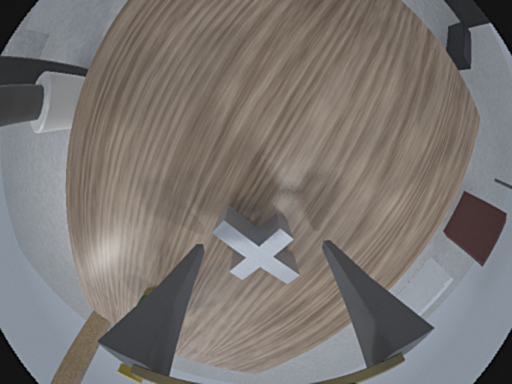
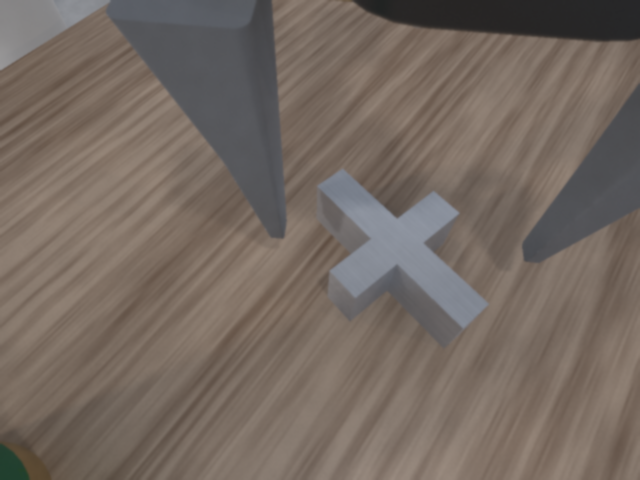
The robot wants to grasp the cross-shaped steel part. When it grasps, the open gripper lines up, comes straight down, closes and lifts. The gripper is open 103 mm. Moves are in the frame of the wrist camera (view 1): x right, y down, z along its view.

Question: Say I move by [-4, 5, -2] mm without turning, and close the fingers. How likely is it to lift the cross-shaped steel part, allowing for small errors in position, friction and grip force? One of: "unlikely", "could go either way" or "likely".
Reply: likely

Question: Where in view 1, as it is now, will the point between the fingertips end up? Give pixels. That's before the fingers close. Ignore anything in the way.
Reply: [258, 254]

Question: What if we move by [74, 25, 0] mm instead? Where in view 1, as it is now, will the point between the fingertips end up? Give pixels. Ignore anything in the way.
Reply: [341, 268]
